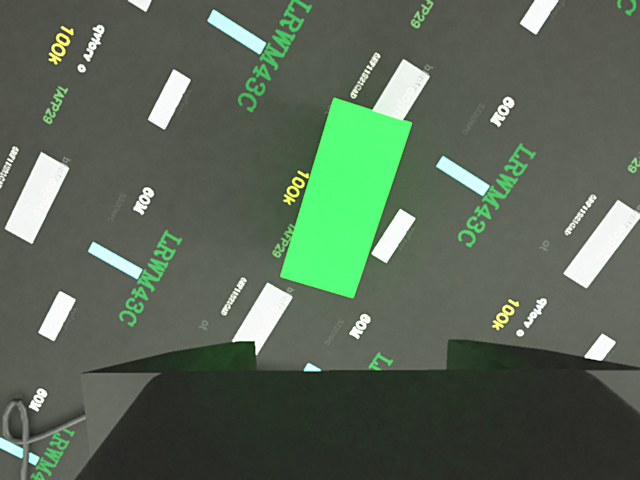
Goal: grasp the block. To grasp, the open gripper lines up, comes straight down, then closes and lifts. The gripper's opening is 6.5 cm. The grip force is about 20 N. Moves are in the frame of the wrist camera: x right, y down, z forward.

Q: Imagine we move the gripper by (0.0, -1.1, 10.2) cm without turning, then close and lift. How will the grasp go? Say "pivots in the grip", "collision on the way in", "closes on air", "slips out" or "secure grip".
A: slips out

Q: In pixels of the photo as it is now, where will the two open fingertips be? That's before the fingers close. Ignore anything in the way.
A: (282, 291) and (395, 290)

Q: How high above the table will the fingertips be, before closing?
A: 3.6 cm
